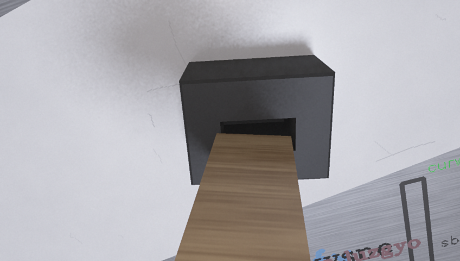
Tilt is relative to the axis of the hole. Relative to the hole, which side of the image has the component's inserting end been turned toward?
Right

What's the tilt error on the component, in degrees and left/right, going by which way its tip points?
6° right

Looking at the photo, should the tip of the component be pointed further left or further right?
It should be pointed further left.

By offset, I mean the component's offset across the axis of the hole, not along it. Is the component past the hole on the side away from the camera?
Yes

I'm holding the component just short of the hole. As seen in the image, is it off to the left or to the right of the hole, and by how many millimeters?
To the left, 4 mm

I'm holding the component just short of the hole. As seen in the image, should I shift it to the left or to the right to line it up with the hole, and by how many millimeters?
To the right, 4 mm

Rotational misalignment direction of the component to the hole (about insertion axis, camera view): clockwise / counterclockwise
clockwise

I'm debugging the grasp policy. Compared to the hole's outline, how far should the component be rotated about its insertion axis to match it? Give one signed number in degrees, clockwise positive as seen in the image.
-3°

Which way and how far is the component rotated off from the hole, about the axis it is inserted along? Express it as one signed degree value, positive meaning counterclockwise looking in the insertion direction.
-3°
